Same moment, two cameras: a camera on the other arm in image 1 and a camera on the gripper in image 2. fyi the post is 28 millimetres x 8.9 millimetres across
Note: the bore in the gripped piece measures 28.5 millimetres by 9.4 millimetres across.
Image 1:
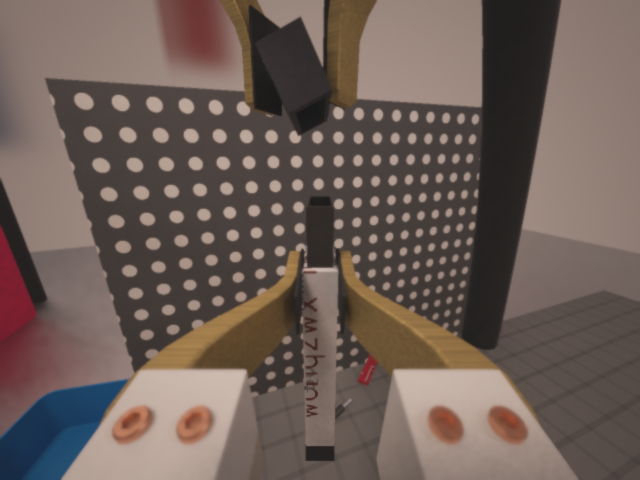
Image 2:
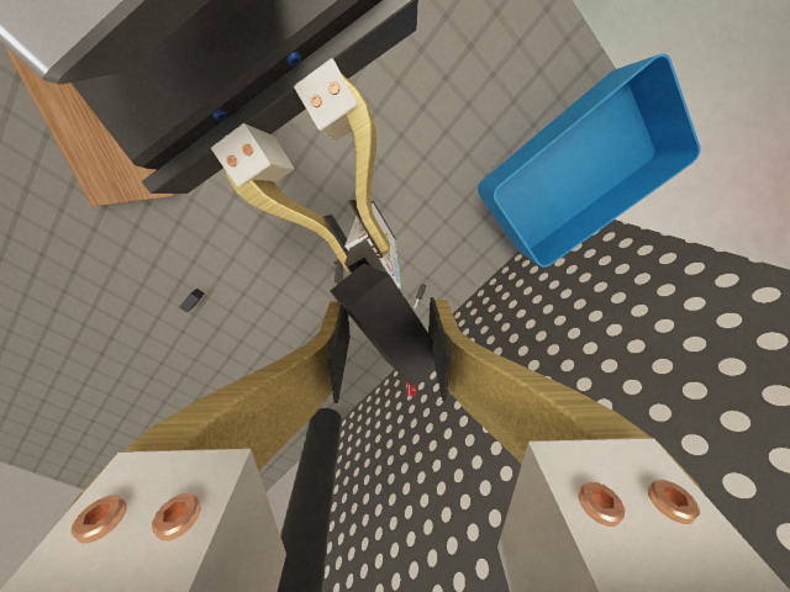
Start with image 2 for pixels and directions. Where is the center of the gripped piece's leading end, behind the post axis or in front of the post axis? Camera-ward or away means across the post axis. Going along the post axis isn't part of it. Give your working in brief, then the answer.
Image 2: leading end at x=375, y=314, post at x=372, y=286
Image 1: leading end at x=312, y=118, post at x=319, y=200
Let g be the gap along the axis, d the offset away from image 2's camera, and s the offset to the right in image 2
s ≈ 1.4 mm
In image 2 it looks 9.1 mm out along the axis: 0.42 g + 0.91 d - 0.01 s = 9.1
In image 1 it looks 26.9 mm out along the axis: 0.99 g + 0.11 d + 0.08 s = 26.9
Solving: g = 27.3 mm, d = -2.6 mm
So: In front
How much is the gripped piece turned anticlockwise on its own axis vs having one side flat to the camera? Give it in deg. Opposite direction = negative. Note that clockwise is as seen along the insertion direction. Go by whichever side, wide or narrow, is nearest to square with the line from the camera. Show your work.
Across its leading end, its midline runs from x=359, y=328 to x=390, y=301
Square to the camera, that would run from x=362, y=331 to x=387, y=298
So it's rolled about 14° clockwise
So: -14
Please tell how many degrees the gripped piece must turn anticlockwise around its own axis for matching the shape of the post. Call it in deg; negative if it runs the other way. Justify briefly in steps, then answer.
Across its leading end, its midline runs from x=359, y=328 to x=390, y=301
Matched to the post, that would run from x=359, y=327 to x=390, y=302
So it's rolled about 1° anticlockwise
So: -1
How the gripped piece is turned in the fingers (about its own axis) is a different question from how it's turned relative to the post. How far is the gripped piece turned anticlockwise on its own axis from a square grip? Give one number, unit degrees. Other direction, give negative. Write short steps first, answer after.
Across its leading end, its midline runs from x=359, y=328 to x=390, y=301
Square in the fingers, that would run from x=355, y=318 to x=393, y=311
So it's rolled about 33° anticlockwise
So: 33
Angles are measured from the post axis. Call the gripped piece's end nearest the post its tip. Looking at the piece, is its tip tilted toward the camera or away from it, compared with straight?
away
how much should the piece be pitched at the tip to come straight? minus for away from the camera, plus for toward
+13°
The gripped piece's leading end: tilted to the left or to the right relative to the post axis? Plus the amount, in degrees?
Left, 23°
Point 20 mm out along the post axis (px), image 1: x=319, y=142
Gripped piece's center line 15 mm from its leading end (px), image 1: x=290, y=72
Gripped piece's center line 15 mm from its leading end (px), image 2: x=395, y=330
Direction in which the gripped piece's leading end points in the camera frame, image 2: [-0.44, -0.24, 0.86]
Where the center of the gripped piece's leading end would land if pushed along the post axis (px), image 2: x=376, y=281
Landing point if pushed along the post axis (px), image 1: x=312, y=201
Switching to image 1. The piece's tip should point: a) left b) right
a
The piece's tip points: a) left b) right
b
